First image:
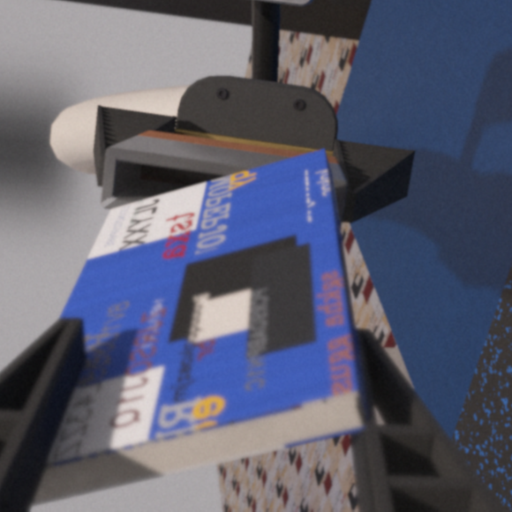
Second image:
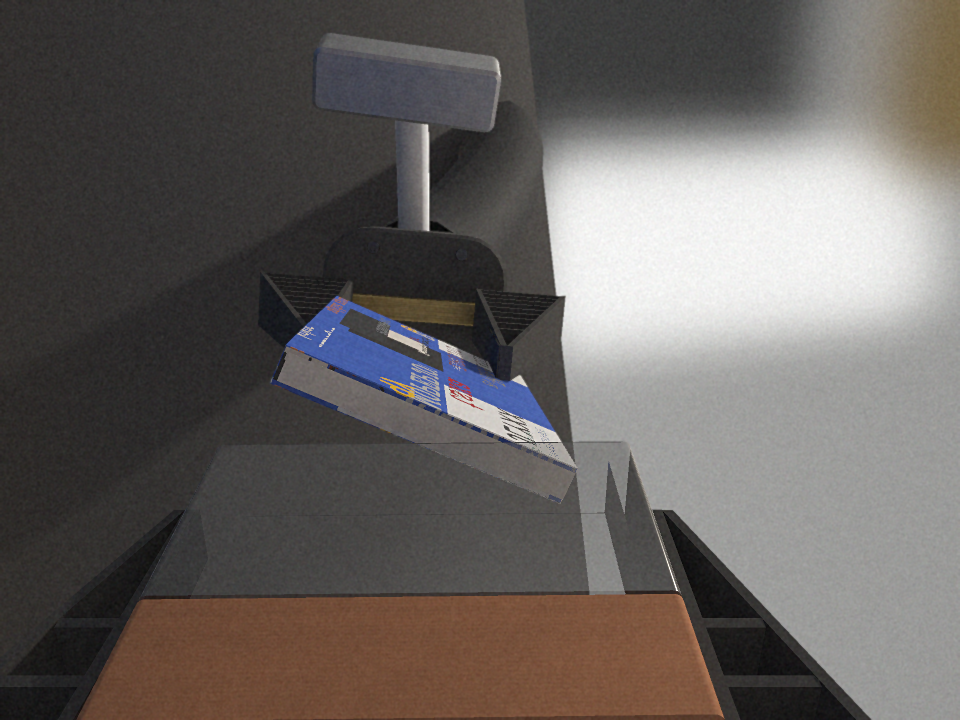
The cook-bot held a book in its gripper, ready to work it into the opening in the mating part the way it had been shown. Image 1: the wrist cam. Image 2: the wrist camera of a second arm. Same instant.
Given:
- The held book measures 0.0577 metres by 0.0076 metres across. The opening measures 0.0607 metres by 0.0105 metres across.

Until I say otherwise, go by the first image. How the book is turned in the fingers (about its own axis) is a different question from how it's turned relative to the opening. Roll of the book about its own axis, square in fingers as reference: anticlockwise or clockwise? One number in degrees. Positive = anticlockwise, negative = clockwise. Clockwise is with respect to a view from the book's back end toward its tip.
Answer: +19
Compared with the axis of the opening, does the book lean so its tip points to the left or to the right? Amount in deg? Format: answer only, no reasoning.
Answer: 1° left
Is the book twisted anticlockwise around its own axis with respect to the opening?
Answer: Yes
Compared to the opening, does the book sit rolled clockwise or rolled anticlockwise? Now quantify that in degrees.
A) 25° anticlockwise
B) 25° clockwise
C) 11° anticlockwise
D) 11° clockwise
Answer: A
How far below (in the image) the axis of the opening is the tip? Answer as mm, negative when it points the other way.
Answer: -3
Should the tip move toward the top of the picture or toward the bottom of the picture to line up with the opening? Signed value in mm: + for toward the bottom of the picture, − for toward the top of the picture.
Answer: +3
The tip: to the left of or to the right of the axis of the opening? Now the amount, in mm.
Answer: 1 mm right
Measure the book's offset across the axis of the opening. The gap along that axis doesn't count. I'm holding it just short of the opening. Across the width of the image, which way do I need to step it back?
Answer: To the left.
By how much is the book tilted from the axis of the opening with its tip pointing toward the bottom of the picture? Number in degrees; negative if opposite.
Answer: -15
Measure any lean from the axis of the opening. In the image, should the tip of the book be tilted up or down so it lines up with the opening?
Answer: down
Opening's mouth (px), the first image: (223, 194)
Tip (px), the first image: (220, 191)
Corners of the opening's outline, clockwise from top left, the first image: (117, 160), (334, 191), (328, 228), (113, 197)
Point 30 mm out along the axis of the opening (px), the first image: (210, 216)
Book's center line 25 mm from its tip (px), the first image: (212, 238)
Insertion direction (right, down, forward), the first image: [0.03, -0.17, 0.99]
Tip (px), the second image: (427, 426)
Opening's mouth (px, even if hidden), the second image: (425, 486)
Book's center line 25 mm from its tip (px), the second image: (426, 397)
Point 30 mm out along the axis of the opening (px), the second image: (432, 402)
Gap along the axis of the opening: 14 mm
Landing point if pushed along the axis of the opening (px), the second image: (423, 469)
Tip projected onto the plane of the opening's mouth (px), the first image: (225, 183)
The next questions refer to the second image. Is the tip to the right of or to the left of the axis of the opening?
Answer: Left
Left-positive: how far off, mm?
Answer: 1 mm
